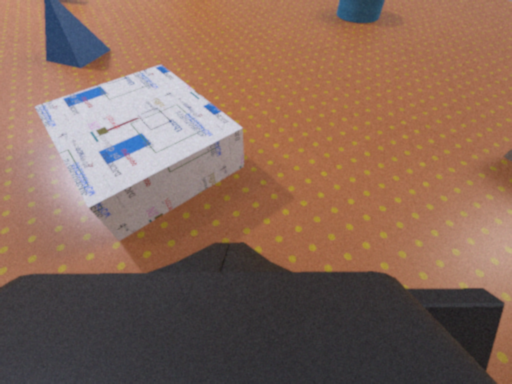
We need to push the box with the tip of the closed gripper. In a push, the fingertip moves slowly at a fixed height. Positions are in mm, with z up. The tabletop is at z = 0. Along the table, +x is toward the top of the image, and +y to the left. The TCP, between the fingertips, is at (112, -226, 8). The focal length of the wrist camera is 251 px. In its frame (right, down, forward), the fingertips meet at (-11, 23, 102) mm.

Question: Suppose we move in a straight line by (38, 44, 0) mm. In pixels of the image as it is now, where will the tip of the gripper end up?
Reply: (146, 177)

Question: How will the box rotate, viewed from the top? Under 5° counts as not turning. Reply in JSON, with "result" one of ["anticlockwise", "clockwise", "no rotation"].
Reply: {"result": "clockwise"}

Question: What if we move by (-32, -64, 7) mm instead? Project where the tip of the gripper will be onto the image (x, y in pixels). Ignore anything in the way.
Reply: (429, 334)

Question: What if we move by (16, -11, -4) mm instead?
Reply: (256, 219)
